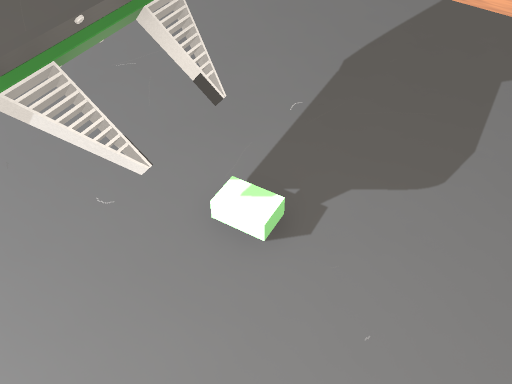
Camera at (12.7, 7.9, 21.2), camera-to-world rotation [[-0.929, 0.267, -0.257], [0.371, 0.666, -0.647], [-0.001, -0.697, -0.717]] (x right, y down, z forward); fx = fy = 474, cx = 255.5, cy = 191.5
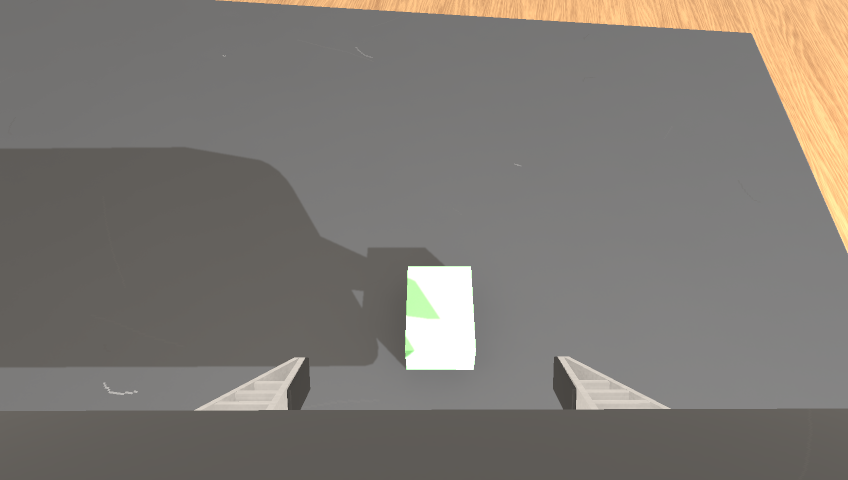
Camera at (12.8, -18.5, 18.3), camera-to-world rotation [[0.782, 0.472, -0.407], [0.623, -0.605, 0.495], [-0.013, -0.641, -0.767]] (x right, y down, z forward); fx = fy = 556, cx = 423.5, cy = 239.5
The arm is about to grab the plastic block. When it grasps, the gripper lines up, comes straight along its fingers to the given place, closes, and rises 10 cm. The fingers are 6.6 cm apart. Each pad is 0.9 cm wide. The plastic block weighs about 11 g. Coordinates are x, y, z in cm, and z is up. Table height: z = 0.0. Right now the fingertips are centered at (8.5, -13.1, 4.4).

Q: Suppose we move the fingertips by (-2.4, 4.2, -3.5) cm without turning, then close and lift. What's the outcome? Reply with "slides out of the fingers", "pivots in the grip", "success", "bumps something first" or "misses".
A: success
